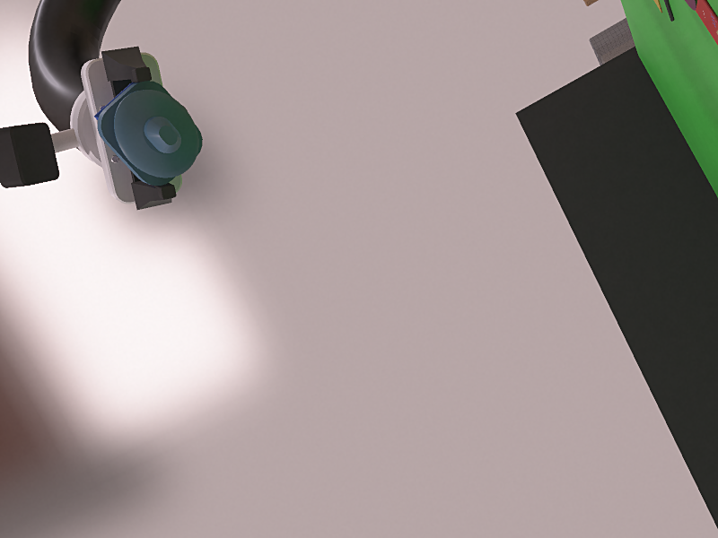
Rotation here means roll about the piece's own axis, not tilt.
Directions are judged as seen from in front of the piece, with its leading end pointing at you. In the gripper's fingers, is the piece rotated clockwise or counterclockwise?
counterclockwise
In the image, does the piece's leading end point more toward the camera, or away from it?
toward
